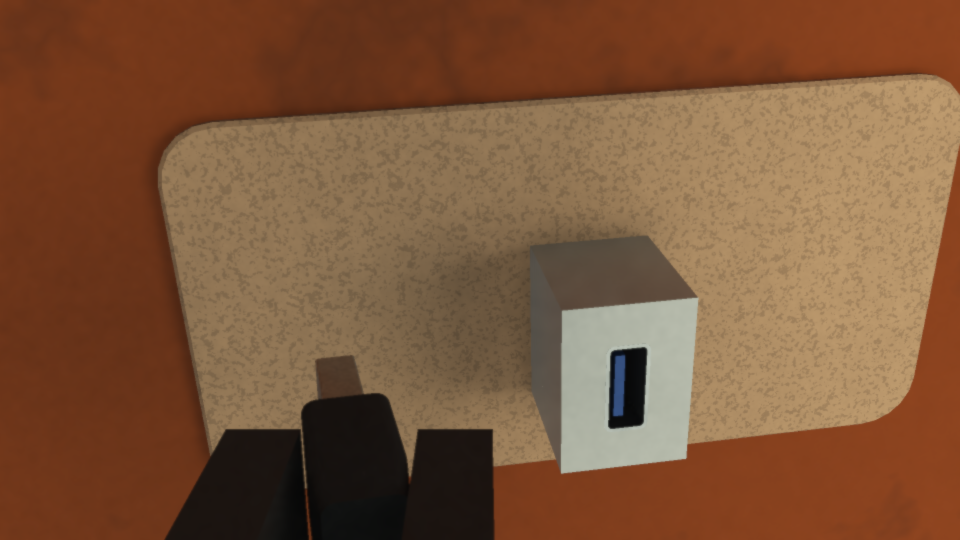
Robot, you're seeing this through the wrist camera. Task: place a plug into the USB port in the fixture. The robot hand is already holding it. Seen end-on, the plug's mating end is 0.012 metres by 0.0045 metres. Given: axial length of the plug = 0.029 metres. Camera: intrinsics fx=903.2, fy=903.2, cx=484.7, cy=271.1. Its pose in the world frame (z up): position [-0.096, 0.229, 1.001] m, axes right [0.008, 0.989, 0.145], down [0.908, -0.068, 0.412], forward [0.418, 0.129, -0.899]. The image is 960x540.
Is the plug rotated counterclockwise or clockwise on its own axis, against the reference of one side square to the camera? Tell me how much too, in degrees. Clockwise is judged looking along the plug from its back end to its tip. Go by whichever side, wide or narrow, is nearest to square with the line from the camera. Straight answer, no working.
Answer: Clockwise, 7°
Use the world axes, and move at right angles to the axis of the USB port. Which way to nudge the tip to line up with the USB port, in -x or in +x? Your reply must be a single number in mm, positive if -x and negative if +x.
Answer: -7.5
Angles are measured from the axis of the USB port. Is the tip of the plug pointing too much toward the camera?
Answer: No
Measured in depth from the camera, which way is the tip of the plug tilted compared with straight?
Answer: Away from the camera
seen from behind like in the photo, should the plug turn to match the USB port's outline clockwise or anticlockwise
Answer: anticlockwise
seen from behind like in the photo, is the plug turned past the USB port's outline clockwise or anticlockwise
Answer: clockwise
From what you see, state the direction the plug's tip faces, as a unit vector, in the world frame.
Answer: [0.06, -0.10, -0.99]
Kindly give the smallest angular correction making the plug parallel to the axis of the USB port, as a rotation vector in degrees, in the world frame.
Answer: [6, 4, 0]
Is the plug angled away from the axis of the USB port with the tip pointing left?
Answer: Yes
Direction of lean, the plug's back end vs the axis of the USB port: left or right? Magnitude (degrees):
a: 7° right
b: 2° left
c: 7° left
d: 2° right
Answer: a
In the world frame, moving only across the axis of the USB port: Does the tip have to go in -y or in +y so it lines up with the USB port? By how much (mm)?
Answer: +y, 38.5 mm
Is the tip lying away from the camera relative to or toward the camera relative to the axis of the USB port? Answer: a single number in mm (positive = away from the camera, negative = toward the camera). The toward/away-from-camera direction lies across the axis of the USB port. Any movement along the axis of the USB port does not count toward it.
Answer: -16.1
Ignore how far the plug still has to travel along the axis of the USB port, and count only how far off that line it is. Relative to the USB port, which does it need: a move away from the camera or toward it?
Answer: away
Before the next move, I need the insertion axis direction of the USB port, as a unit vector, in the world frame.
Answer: [0.00, 0.00, -1.00]
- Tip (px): (337, 401)
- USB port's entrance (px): (627, 388)
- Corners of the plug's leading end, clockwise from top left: (314, 357), (353, 353), (358, 443), (321, 447)
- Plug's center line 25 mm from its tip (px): (363, 529)
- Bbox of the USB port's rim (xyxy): [607, 346, 647, 429]
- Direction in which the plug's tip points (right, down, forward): [-0.25, -0.35, 0.91]
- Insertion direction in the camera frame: [-0.15, -0.41, 0.90]
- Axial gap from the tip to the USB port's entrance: 8.9 mm
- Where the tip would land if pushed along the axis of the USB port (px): (337, 363)
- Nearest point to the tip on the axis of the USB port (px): (647, 425)
